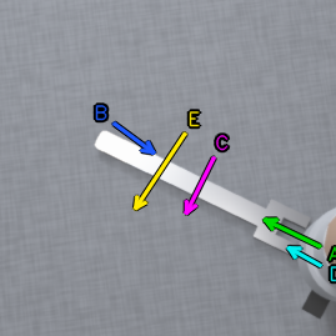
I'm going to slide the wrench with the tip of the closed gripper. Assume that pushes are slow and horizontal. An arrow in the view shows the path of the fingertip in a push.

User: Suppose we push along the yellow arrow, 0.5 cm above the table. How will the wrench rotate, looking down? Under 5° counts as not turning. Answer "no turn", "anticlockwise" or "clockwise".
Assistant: anticlockwise
